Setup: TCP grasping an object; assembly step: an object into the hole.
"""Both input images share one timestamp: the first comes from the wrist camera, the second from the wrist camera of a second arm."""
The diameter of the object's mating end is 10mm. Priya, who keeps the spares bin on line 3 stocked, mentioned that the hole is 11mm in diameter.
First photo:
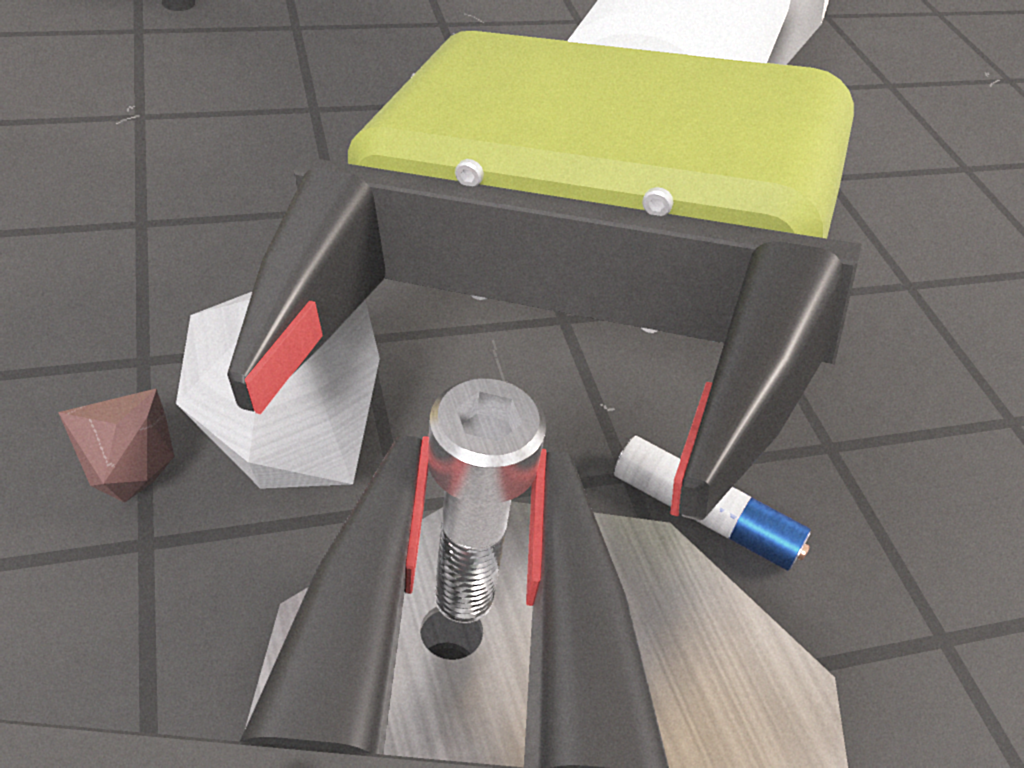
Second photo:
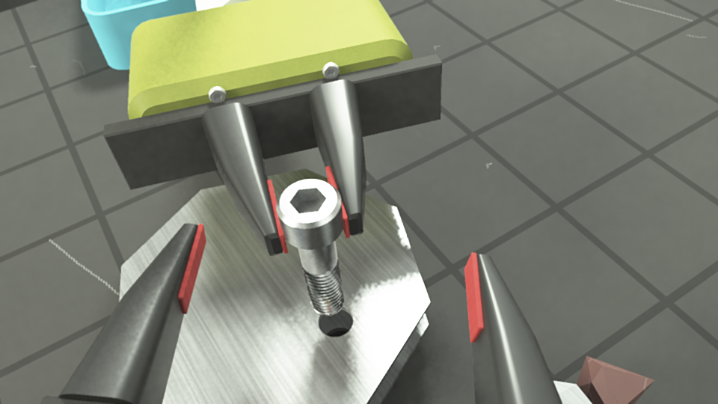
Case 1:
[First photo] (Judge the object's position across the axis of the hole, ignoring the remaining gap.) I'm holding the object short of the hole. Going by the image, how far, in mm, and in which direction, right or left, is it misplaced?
1.3 mm, right
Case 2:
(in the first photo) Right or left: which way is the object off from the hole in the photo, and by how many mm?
Right, 1.3 mm
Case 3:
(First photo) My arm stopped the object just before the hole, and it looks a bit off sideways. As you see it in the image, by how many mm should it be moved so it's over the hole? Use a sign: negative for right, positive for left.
+1.3 mm
